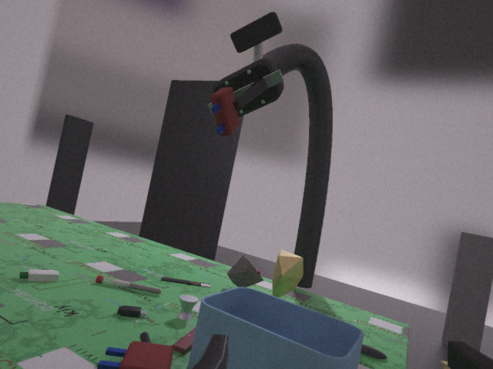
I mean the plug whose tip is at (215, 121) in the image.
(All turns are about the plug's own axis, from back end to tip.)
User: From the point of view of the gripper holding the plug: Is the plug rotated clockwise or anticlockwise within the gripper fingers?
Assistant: Anticlockwise
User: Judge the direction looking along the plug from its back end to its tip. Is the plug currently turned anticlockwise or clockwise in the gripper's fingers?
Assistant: Anticlockwise
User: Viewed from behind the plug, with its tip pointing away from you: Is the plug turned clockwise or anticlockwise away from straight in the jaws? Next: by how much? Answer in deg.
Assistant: 17 degrees anticlockwise
